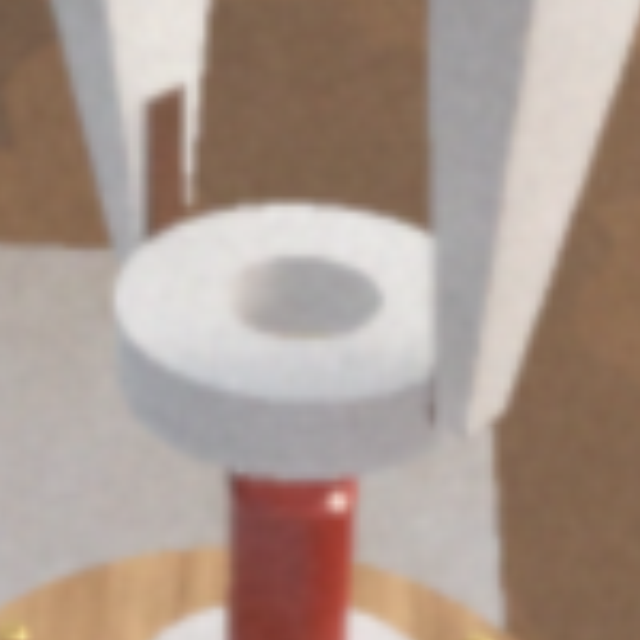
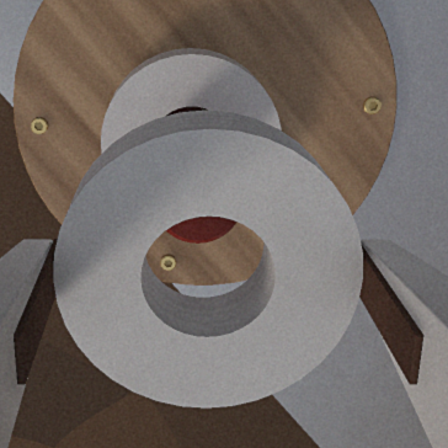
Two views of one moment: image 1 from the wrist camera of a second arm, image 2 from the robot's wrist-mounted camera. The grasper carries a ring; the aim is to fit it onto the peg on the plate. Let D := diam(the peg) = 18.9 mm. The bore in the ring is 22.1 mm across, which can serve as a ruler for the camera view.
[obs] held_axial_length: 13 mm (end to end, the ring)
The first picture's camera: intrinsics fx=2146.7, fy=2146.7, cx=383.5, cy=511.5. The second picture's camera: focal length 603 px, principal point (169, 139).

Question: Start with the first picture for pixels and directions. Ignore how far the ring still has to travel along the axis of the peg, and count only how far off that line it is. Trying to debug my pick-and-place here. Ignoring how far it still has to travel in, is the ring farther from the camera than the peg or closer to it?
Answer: Farther
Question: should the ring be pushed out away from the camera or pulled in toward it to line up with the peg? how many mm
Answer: pulled in toward the camera, 0.9 mm
